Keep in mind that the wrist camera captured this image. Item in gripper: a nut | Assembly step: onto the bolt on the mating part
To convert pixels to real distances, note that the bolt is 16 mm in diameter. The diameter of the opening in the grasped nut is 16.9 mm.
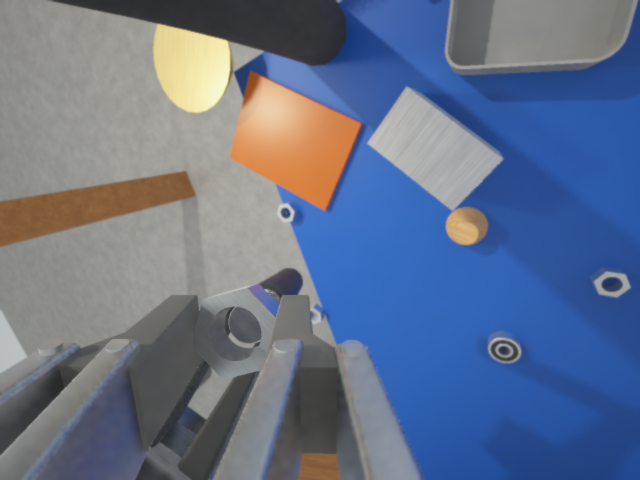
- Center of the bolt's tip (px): (249, 322)
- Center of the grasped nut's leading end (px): (248, 323)
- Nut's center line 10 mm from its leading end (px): (238, 330)
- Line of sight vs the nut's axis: 21 deg
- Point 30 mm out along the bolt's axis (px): (224, 348)
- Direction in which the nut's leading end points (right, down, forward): [0.08, 0.03, 1.00]
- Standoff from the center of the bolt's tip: 1.1 mm
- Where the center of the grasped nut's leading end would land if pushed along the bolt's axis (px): (248, 323)

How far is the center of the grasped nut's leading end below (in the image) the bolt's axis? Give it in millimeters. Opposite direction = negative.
0.2

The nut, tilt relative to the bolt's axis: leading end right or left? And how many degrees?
4 deg right
